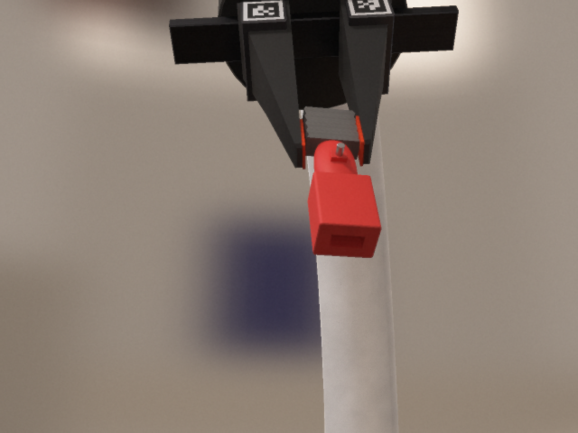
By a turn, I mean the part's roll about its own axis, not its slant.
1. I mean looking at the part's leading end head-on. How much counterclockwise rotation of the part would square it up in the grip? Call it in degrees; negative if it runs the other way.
9.3
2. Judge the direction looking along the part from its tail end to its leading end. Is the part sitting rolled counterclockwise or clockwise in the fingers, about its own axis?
Counterclockwise
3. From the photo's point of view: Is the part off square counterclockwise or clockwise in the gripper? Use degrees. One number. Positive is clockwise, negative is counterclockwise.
9.3
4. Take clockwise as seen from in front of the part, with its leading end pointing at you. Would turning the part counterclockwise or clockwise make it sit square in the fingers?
Counterclockwise
